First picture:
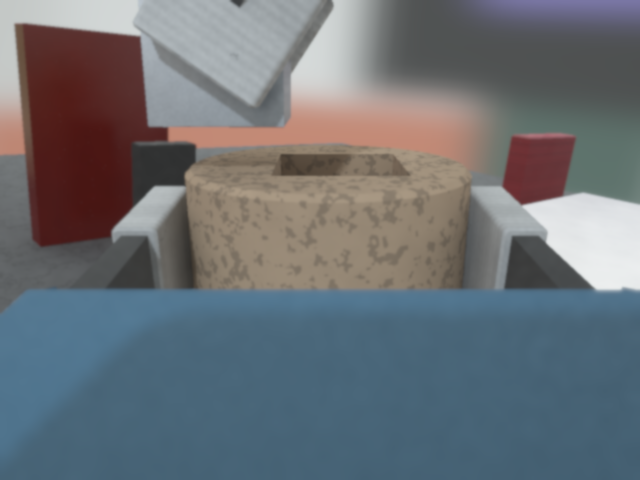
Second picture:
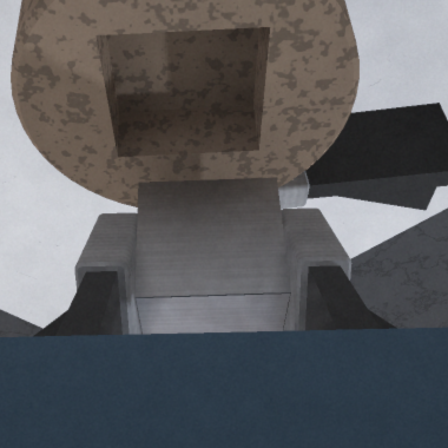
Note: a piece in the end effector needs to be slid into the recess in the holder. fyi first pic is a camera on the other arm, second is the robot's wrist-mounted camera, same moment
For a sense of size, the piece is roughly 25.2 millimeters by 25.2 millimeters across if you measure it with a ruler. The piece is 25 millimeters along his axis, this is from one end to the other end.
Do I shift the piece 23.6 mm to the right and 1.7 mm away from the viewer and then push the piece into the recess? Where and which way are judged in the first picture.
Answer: Yes. It's already straight, so go ahead.
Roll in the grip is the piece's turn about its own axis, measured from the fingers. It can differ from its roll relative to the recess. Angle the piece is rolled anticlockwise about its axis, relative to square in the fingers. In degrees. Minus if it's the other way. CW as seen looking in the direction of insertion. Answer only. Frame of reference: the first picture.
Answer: 0
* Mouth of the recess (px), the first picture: (338, 163)
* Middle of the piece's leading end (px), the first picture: (227, 121)
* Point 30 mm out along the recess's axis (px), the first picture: (340, 16)
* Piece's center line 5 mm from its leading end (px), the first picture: (226, 96)
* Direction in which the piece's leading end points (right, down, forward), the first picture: [-0.01, 0.96, 0.29]
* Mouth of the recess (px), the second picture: (186, 98)
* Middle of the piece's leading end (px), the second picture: (207, 221)
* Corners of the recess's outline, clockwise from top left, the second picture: (95, 35), (270, 26), (259, 150), (117, 157)
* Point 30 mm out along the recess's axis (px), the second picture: (193, 237)
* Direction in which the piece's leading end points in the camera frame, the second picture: [-0.02, -0.84, 0.53]
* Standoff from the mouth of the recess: 9.4 mm
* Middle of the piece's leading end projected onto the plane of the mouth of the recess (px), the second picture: (205, 185)
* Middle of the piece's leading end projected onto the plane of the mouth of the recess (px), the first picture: (229, 166)
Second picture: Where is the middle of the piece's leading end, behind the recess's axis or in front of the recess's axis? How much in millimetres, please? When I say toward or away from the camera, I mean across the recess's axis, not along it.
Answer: Behind, 23.5 mm
